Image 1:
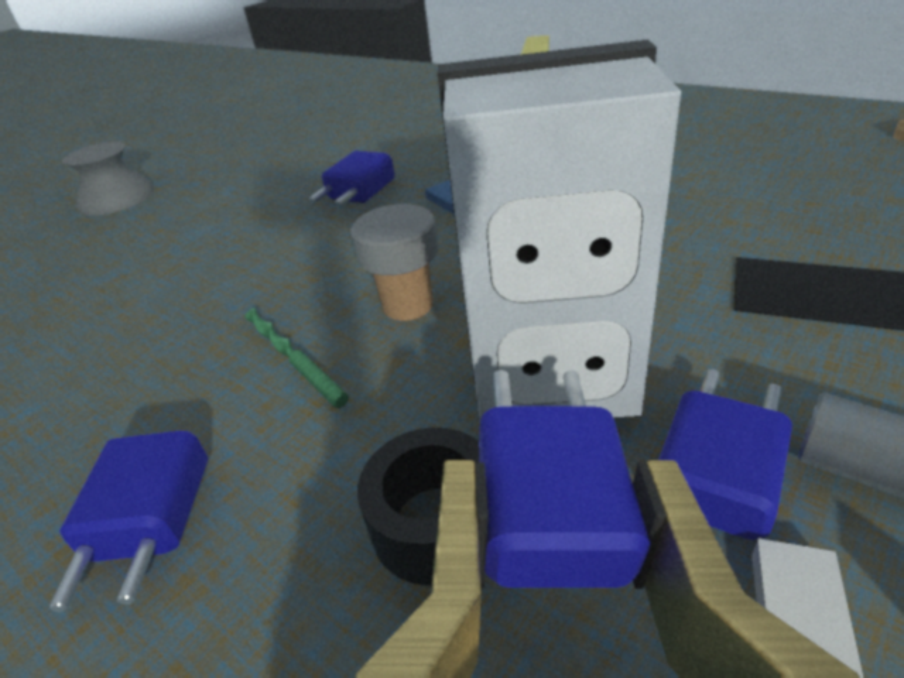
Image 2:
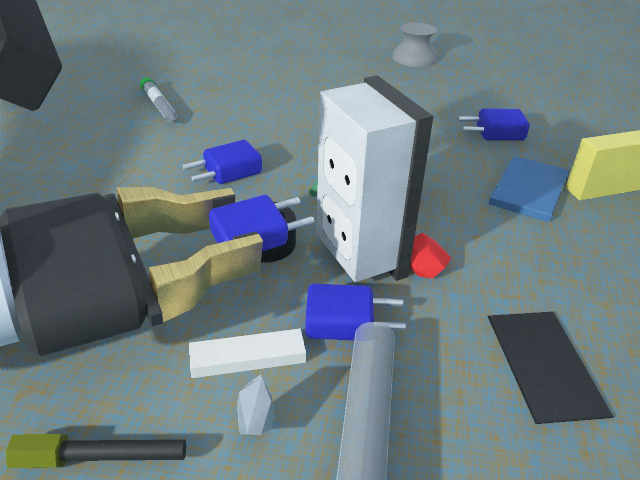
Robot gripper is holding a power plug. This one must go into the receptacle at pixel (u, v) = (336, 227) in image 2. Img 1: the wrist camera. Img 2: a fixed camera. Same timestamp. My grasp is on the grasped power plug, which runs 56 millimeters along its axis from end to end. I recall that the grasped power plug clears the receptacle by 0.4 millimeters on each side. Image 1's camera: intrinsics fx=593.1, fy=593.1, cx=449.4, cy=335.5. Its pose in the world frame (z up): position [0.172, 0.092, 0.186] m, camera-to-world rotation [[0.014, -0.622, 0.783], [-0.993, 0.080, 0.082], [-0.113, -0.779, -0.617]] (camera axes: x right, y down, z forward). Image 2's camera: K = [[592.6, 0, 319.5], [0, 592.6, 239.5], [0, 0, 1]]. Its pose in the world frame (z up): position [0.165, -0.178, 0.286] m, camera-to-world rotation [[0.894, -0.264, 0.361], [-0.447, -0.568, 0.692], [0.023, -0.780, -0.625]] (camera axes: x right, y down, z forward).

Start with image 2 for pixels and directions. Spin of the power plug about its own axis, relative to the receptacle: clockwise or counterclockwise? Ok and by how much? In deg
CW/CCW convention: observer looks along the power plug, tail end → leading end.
7° clockwise
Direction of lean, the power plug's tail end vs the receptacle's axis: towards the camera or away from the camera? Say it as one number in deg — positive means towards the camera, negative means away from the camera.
0
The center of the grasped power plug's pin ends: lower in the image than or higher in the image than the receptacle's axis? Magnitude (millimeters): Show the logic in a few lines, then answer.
Leading end at (306, 209), receptacle at (336, 227)
Gap along the axis ≈ 16.1 mm
Pushed straight in, it lands at (329, 203)
Its miss has a component of 25.1 px up in the image
Scale that way ≈ 1.63 px/mm
Offset = 25.1 / 1.63 = 15.4 mm
Answer: 15.4 mm higher
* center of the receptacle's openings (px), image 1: (563, 365)
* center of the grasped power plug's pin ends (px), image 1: (535, 374)
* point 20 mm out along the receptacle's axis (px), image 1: (572, 413)
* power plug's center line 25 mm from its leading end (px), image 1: (547, 446)
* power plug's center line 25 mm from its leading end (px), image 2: (267, 221)
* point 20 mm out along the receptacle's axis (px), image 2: (307, 236)
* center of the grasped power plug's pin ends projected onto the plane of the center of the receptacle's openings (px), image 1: (529, 337)
